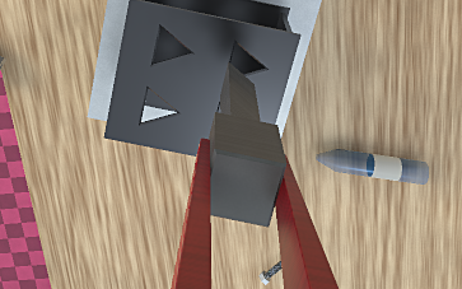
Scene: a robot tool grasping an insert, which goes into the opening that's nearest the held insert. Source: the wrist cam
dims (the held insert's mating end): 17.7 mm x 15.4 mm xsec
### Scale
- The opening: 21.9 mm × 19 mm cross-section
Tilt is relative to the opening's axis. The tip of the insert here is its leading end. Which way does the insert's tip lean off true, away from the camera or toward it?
Away

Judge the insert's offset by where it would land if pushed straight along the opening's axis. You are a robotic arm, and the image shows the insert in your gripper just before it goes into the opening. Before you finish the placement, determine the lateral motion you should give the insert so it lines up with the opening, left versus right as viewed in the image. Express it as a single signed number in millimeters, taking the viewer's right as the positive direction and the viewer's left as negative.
+5 mm

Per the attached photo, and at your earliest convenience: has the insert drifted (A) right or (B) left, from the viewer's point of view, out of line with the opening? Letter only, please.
B

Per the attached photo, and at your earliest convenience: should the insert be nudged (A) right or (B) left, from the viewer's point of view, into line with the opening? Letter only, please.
A
